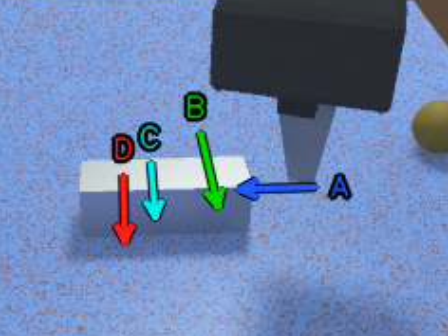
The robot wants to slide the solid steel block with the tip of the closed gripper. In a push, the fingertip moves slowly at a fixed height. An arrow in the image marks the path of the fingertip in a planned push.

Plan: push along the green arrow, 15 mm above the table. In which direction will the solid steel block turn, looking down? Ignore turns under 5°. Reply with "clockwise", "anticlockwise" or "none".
clockwise
